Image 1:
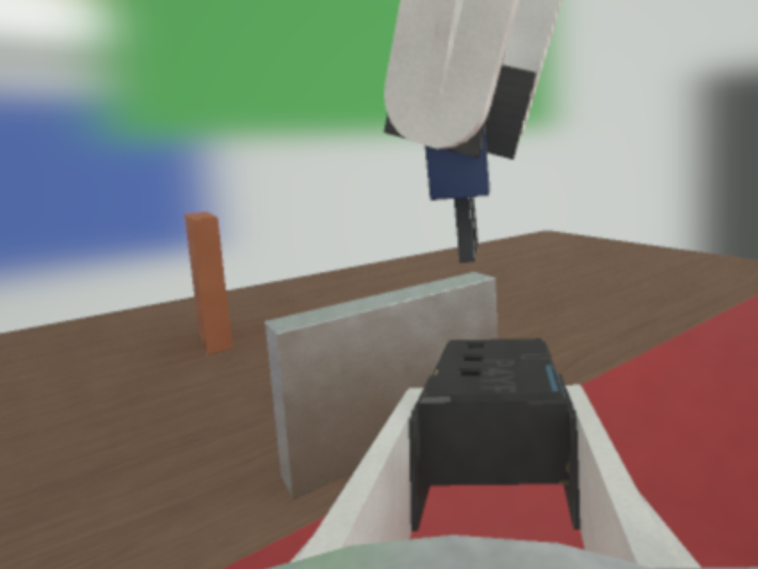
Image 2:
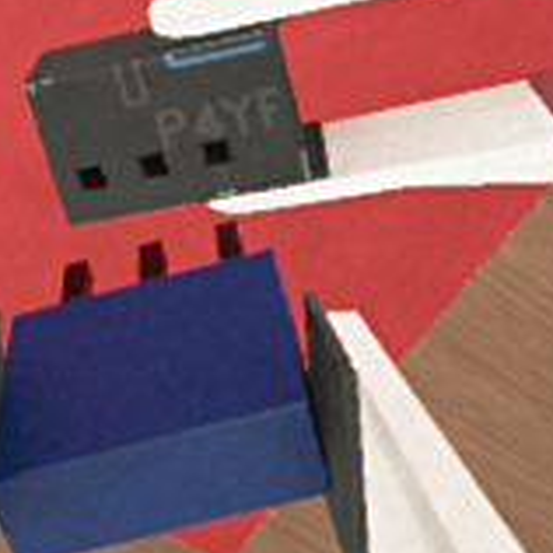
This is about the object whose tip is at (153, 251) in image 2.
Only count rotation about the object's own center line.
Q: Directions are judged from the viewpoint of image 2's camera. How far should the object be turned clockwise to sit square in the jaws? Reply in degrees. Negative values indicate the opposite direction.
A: 13

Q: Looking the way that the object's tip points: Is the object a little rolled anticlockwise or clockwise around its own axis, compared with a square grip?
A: anticlockwise

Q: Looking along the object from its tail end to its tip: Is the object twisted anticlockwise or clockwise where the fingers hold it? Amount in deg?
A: anticlockwise, 13°

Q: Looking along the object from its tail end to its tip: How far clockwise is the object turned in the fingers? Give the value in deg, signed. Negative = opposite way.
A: -13
